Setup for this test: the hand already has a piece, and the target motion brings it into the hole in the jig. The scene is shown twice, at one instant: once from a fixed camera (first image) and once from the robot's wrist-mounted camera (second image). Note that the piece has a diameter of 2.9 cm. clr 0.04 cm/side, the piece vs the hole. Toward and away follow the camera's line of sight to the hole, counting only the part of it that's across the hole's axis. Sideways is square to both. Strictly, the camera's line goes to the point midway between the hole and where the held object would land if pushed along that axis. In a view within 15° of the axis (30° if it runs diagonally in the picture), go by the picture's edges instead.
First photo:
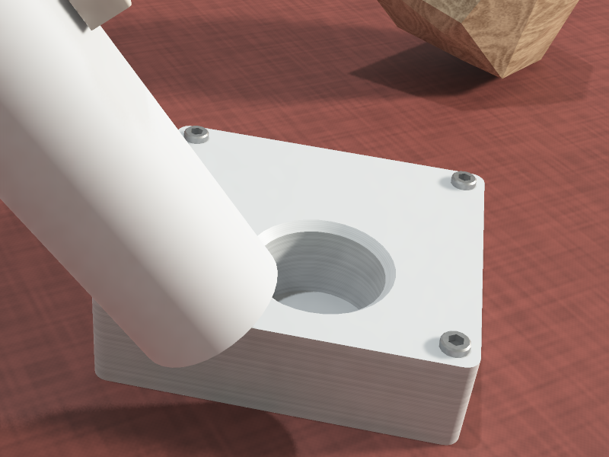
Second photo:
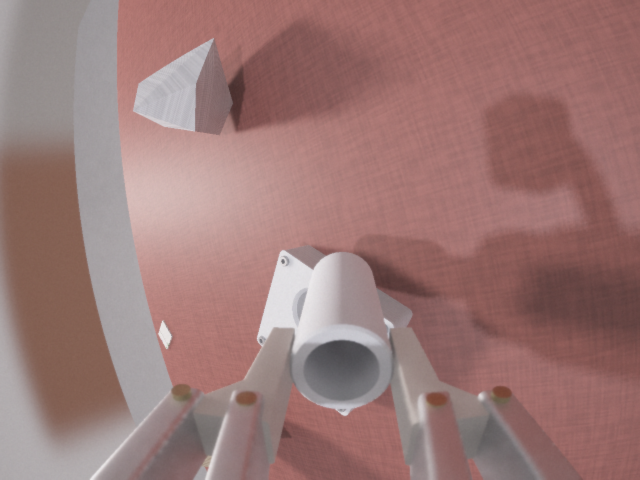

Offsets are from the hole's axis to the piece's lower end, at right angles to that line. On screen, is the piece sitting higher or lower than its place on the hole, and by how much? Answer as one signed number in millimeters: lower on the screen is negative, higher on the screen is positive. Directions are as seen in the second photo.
+10 mm

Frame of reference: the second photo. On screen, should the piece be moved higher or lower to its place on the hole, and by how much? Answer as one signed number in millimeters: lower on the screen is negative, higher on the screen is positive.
-10 mm

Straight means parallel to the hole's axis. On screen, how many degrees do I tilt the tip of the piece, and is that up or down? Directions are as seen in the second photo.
20°, down

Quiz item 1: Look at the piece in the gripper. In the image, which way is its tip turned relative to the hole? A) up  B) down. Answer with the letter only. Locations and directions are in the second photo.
A

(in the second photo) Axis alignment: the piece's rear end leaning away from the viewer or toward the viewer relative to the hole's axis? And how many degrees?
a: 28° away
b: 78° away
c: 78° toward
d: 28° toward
d

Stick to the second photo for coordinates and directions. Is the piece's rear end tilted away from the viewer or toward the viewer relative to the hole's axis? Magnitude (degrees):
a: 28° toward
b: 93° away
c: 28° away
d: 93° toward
a

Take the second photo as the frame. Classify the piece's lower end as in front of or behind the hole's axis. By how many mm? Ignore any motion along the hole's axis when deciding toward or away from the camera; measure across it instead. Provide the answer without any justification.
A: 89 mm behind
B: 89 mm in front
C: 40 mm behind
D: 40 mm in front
D

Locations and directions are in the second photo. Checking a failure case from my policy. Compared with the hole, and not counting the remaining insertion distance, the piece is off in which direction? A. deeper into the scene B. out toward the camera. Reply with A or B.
B
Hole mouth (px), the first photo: [320, 264]
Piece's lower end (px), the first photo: [208, 303]
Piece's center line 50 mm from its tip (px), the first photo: [36, 96]
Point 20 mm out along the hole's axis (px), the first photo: [331, 189]
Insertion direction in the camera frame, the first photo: [-0.10, 0.80, 0.59]
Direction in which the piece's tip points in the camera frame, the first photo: [0.48, 0.68, 0.56]
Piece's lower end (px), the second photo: [342, 282]
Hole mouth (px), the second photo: [314, 315]
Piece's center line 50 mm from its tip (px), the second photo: [342, 335]
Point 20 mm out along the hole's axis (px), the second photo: [290, 326]
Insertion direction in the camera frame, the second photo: [0.61, -0.13, 0.78]
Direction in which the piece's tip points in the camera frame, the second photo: [0.06, -0.23, 0.97]
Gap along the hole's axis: 16 mm
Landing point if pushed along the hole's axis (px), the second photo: [360, 275]
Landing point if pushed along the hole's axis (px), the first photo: [205, 366]
